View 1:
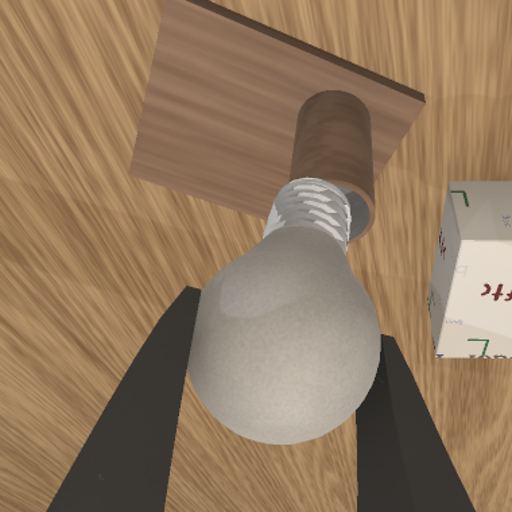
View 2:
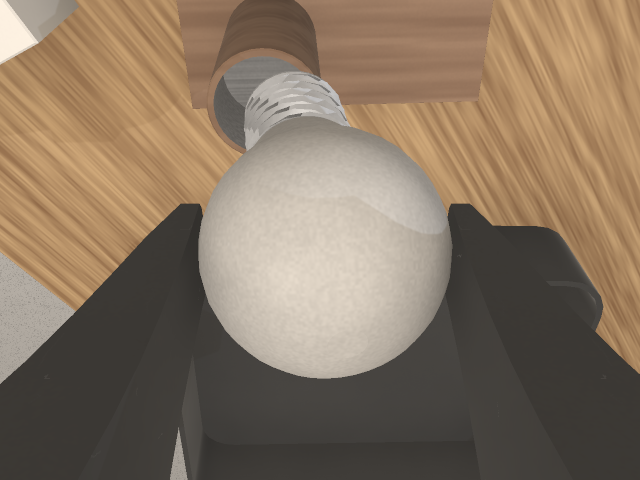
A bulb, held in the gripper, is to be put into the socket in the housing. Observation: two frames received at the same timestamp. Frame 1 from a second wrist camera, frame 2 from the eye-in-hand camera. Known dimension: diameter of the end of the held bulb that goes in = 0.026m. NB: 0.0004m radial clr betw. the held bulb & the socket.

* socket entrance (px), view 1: (330, 215)
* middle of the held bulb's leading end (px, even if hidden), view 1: (312, 208)
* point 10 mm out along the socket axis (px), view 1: (329, 236)
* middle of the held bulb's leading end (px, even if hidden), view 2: (292, 115)
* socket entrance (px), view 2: (265, 107)
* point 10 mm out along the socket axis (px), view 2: (264, 123)
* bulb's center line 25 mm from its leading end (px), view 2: (304, 166)
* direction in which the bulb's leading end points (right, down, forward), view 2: [-0.15, -0.63, 0.76]
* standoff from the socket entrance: 1.6 mm
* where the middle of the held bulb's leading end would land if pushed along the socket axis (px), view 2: (292, 113)
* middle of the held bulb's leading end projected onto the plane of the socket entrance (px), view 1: (313, 205)
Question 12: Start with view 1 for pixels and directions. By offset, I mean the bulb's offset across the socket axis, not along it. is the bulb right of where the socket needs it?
no
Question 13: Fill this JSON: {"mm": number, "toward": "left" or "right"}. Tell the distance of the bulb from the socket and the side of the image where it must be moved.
{"mm": 5.9, "toward": "right"}
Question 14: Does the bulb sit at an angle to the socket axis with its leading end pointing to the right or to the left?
right
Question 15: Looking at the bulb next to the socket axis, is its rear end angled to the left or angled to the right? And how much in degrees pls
left, 4 degrees
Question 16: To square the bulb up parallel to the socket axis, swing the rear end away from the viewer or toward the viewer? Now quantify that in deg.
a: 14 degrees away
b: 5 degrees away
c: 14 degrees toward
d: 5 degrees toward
b
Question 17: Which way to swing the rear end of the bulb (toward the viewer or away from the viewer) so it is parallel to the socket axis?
away
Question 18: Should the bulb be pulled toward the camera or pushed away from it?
pushed
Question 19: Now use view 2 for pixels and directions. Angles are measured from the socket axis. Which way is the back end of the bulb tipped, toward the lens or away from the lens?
Away from the lens
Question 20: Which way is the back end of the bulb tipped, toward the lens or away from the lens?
Away from the lens
